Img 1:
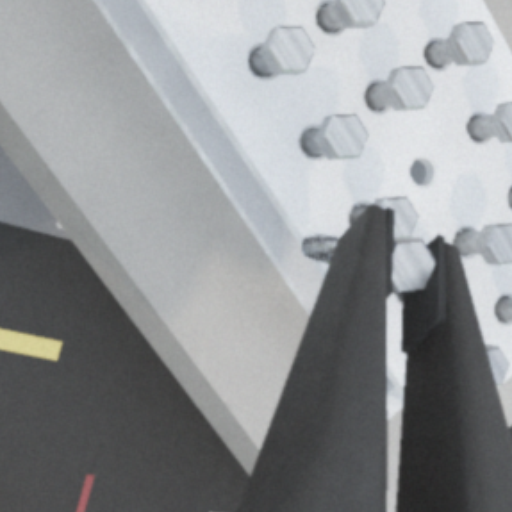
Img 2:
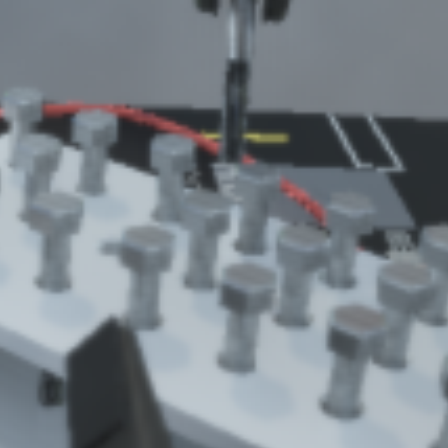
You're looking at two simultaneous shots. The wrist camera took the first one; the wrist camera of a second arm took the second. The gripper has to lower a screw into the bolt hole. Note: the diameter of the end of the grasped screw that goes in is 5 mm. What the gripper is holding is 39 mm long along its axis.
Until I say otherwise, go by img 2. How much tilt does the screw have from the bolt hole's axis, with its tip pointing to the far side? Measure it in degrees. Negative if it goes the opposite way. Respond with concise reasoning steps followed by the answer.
If it were straight, the screw would be seen about 67° from end-on
It's seen about 70° from end-on
Its rear end leans 70 - 67 = 3° to the far side, so its tip points to the near side
Answer: -3
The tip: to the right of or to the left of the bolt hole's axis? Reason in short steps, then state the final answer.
Tip at (230, 160), bolt hole at (114, 246)
Gap along the axis ≈ 7.6 mm
Pushed straight in, it lands at (226, 197)
Its miss has a component of 107.3 px right
Scale that way ≈ 5.49 px/mm
Offset = 107.3 / 5.49 = 19.5 mm
Answer: Right
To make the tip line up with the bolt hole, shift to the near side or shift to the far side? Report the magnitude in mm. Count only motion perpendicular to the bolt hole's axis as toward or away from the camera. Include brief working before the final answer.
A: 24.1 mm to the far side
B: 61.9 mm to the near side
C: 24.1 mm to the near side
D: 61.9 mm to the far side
Img 2: tip at (230, 160), bolt hole at (114, 246)
Img 1: tip at (313, 246), bolt hole at (423, 171)
Let g be the gap along the axis, d the offset away from img 2's camera, and s the offset to the right in img 2
s ≈ 19.6 mm
In img 2 it looks 17.4 mm out along the axis: 0.89 g + 0.46 d - 0.03 s = 17.4
In img 1 it looks 11.4 mm across the axis (down is positive): 0.87 d - 0.49 s = 11.4
Solving: g = 7.7 mm, d = 24.1 mm
Answer: C
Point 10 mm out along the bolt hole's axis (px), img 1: (449, 169)
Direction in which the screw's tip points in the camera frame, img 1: [-0.45, -0.07, 0.89]
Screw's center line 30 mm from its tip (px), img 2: (242, 4)
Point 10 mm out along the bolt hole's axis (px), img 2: (117, 194)
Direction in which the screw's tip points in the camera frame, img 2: [0.00, 0.90, 0.44]
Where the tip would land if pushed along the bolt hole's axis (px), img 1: (297, 245)
